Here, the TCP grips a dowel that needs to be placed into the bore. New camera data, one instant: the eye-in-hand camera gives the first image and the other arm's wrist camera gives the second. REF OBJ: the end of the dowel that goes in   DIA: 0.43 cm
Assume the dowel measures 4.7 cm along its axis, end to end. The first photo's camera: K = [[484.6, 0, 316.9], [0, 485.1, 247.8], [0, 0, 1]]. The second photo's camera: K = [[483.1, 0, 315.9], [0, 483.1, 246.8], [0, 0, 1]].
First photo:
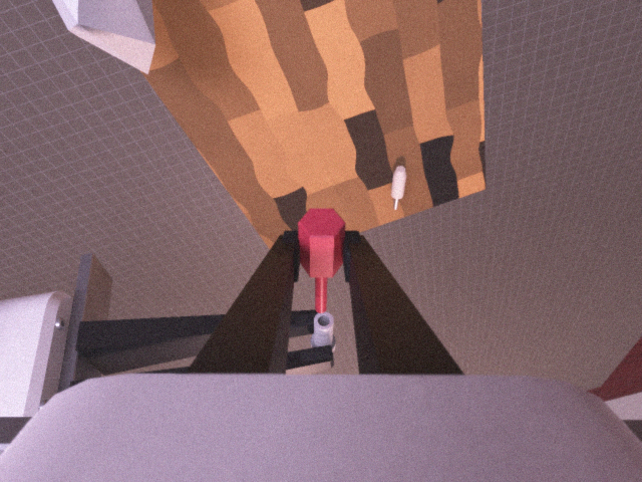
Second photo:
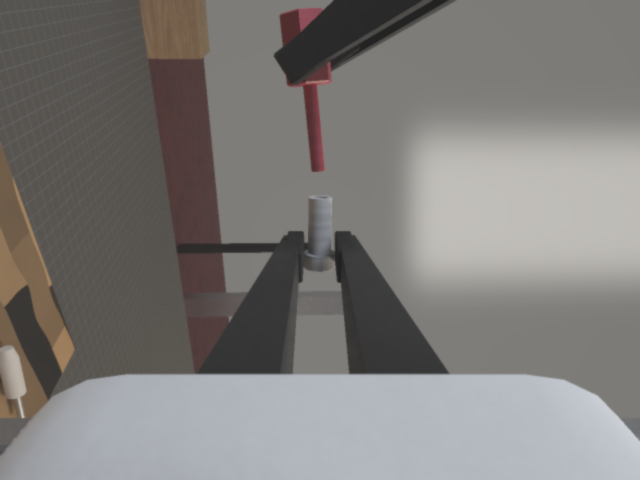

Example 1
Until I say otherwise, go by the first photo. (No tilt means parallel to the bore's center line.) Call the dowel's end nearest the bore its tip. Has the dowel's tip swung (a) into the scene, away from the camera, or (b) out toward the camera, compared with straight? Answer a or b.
b
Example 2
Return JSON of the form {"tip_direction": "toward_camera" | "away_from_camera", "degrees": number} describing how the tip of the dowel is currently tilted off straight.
{"tip_direction": "toward_camera", "degrees": 6.3}
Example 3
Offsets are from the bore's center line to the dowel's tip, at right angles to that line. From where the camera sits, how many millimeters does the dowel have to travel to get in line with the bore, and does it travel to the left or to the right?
1.3 mm, to the right
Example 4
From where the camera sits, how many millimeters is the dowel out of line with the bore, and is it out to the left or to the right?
1.3 mm, to the left
